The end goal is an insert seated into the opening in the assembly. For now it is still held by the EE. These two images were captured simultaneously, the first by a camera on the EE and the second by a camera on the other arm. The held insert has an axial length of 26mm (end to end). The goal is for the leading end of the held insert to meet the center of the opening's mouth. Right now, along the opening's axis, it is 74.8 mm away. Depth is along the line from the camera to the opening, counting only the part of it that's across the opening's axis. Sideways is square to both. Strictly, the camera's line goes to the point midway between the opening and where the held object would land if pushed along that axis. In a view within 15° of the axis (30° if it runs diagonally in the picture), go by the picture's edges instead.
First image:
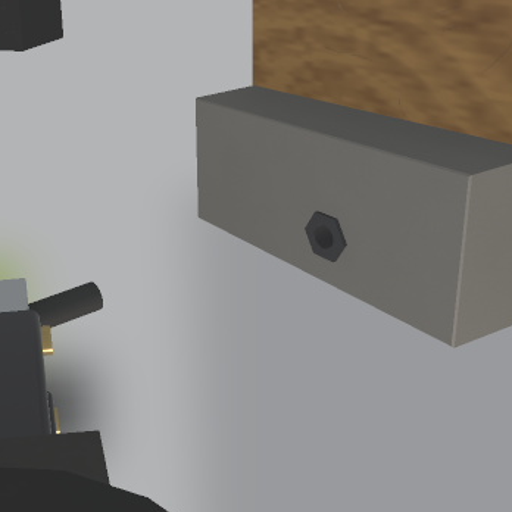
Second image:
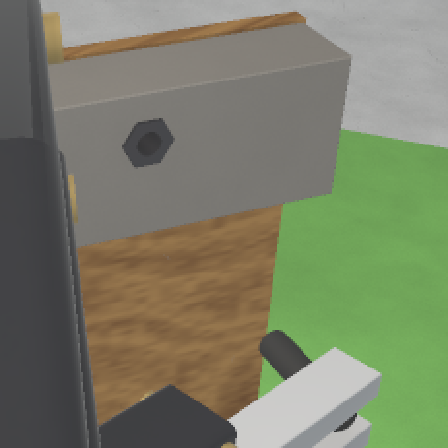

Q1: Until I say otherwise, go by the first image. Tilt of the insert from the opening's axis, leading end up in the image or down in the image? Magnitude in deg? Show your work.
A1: Leading end at (95, 295)
10 mm back along its center line: (57, 309)
If it were straight, that would be at (57, 307)
The difference has a component of 2.4 px down in the image
At about 4.44 px/mm, that's 2.4 / 4.44 = 0.5 mm
Its rear end leans asin(0.5 / 10) = 3° that way, so its leading end points up in the image
=> Up, 3°
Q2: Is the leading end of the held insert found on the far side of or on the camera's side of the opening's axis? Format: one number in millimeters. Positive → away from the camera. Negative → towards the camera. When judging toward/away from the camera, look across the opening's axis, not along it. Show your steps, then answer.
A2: The first image: leading end at (95, 295), opening at (323, 236)
The second image: leading end at (273, 343), opening at (149, 144)
Let g be the gap along the axis, d the offset away from the first image's camera, and s the offset downward in the first image
s ≈ -2.3 mm
In the first image it looks 51.0 mm out along the axis: 0.77 g + 0.64 d = 51.0
In the second image it looks -10.8 mm across the axis (right is positive): 0.99 d + 0.17 s = -10.8
Solving: g = 75.0 mm, d = -10.5 mm
=> -10.5
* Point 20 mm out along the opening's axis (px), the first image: (264, 254)
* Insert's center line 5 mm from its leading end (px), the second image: (285, 356)
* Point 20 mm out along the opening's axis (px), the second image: (185, 181)
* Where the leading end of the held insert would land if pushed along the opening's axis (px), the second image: (120, 174)
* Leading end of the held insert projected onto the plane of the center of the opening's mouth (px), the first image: (346, 221)
